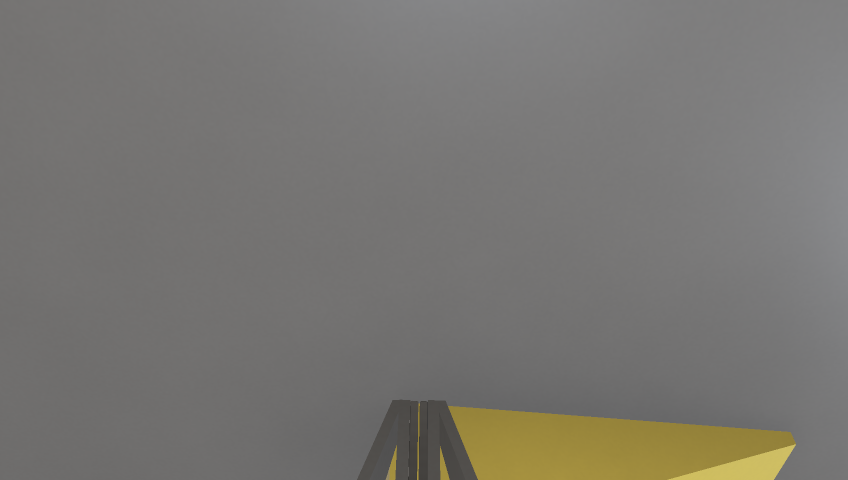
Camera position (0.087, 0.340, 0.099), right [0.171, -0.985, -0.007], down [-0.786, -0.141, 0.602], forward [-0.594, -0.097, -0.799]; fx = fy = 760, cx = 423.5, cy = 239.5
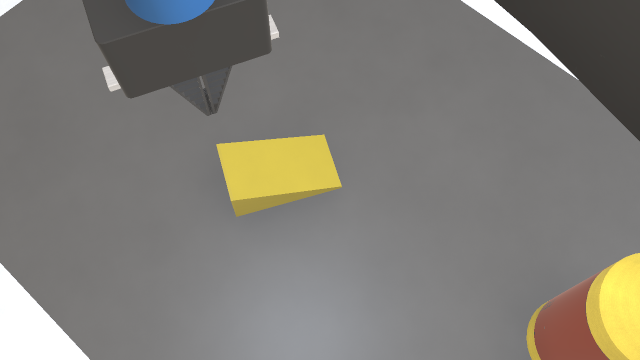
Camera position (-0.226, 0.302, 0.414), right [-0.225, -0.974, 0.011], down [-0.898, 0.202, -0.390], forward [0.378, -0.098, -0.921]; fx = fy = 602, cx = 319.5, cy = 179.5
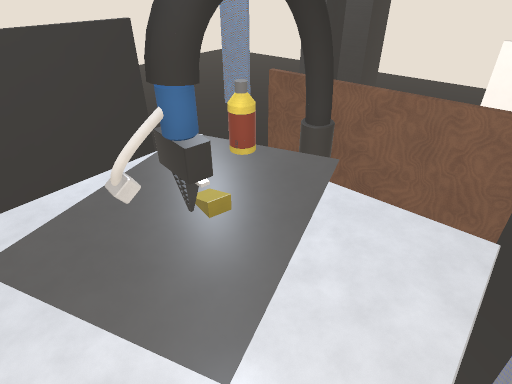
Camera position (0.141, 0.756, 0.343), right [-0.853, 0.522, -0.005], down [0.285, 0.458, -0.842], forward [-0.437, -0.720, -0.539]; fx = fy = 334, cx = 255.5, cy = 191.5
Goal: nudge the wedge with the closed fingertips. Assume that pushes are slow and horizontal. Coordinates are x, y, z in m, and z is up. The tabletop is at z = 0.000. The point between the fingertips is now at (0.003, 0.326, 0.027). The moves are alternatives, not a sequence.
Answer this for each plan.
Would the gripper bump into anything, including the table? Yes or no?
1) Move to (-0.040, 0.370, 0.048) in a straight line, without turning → No
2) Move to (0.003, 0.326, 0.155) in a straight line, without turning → No
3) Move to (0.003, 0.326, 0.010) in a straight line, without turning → No
